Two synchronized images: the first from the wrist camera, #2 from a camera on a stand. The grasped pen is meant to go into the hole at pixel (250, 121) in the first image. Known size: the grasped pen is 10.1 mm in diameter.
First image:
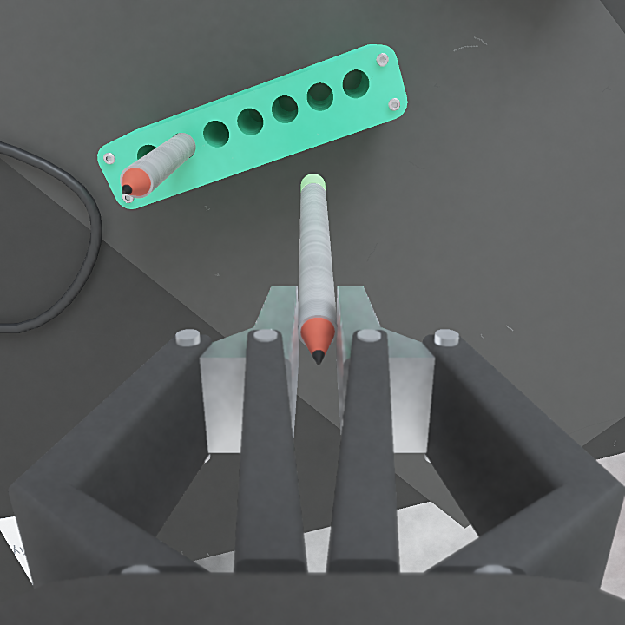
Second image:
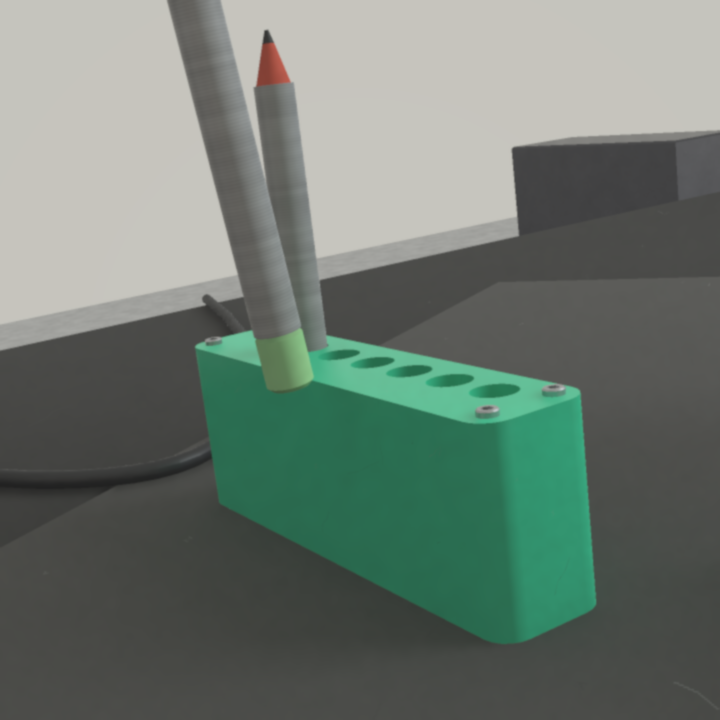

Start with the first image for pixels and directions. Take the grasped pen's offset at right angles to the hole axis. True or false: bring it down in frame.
False

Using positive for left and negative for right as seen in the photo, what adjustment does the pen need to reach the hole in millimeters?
+25.2 mm

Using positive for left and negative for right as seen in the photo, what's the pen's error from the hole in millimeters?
-25.2 mm

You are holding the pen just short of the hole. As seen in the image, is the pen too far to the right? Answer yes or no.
Yes

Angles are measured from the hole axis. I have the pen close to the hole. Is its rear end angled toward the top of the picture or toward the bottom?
Bottom
